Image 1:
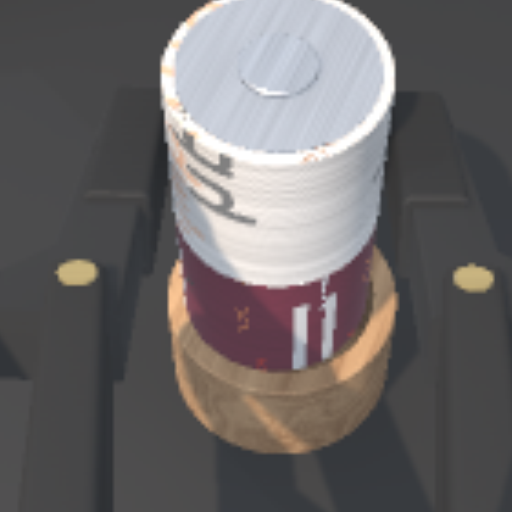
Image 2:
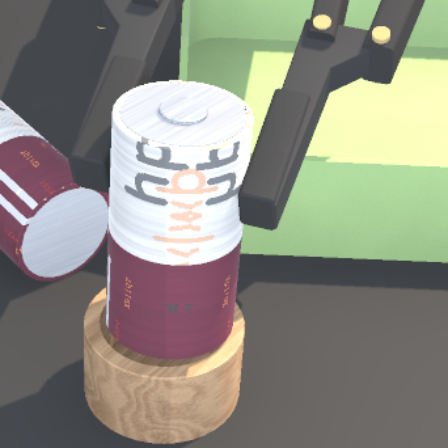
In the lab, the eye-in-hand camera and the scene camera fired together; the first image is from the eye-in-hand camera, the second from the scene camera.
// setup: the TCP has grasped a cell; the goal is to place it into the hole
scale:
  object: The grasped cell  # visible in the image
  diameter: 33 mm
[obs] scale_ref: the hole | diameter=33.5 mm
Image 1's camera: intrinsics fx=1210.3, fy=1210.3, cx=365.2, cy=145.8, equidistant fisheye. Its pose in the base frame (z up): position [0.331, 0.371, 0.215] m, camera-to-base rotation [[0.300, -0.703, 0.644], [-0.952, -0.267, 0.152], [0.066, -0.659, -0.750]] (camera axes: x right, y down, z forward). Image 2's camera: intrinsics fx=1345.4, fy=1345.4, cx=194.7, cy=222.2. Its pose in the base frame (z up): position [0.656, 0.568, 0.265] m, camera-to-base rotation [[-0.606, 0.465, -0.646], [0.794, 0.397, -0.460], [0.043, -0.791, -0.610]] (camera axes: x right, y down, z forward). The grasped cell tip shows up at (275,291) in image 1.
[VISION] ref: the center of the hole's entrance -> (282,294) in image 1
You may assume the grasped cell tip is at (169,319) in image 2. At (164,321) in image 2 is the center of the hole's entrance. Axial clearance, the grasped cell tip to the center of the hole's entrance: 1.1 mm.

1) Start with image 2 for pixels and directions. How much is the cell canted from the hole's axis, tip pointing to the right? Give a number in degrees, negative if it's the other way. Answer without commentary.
-1
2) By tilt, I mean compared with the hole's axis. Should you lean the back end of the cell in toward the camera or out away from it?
toward
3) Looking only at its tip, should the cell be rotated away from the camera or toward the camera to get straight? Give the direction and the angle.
Away from the camera, 4°
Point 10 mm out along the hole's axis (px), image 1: (282,261)
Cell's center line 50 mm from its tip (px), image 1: (277,117)
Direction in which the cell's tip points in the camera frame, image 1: [-0.07, 0.61, 0.79]
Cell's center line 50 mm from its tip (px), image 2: (180,153)
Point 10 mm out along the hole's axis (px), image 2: (165,292)
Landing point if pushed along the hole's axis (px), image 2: (169,322)
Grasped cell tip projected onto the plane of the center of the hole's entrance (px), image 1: (275,294)
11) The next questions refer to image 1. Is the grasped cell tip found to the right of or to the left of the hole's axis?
Left
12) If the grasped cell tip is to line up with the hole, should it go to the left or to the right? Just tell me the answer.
Right
